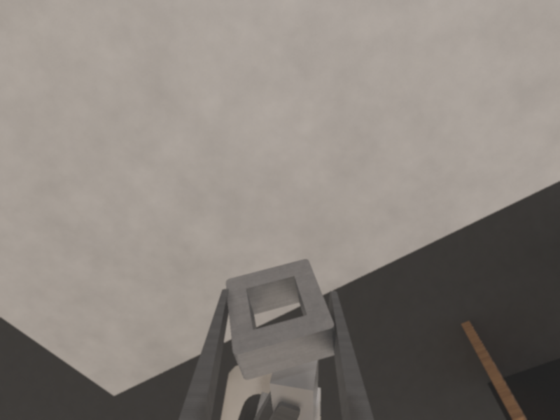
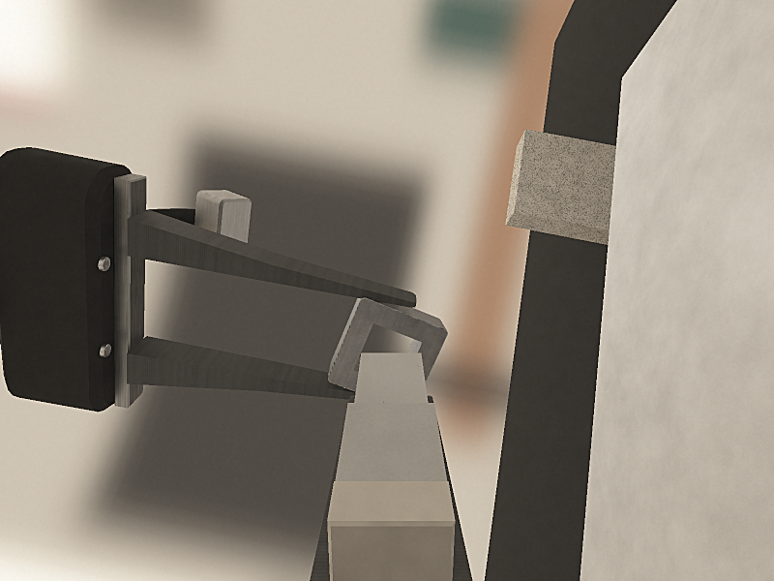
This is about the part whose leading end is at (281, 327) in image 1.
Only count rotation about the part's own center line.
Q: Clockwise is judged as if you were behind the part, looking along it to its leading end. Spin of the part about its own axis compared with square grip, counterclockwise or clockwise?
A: counterclockwise

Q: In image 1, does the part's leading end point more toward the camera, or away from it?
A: away

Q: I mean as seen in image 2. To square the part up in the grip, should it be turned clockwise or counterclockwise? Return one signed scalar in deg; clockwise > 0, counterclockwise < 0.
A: -12

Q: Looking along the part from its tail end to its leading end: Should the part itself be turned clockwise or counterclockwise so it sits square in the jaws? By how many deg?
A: clockwise, 12 degrees
